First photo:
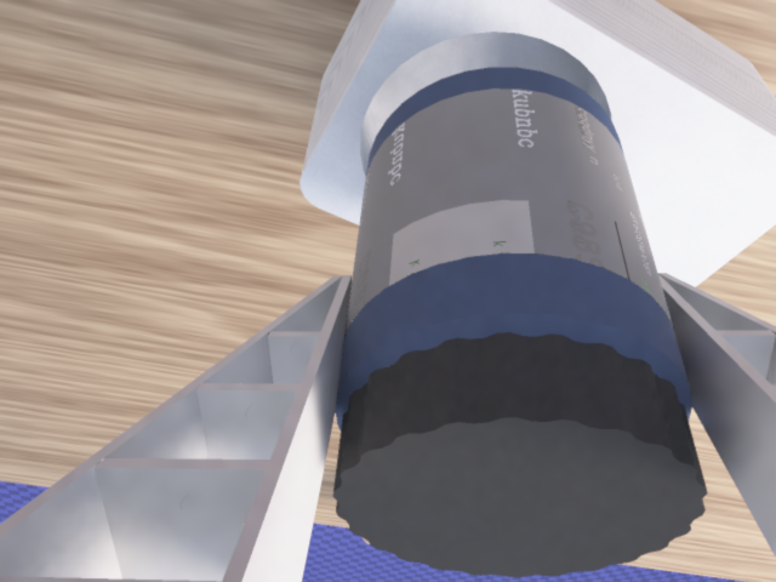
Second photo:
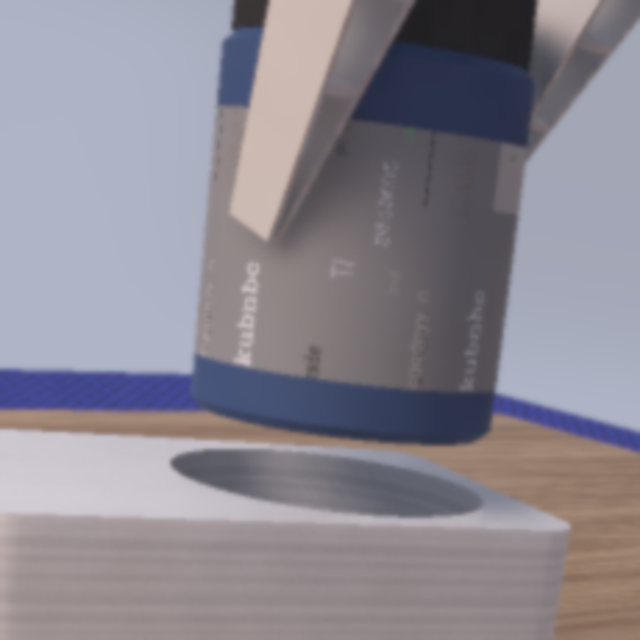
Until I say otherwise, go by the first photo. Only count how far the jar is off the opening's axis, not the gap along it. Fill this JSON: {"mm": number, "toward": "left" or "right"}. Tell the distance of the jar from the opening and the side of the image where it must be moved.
{"mm": 1, "toward": "left"}
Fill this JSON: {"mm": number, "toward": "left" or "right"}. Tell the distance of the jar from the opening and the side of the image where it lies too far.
{"mm": 1, "toward": "right"}
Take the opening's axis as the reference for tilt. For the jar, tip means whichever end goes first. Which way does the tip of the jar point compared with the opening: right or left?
Right
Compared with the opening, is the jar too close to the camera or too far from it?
Too close
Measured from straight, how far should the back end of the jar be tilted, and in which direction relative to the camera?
2°, toward the camera
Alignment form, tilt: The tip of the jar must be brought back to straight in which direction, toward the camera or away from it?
The tip must be brought back 2° away from the camera.
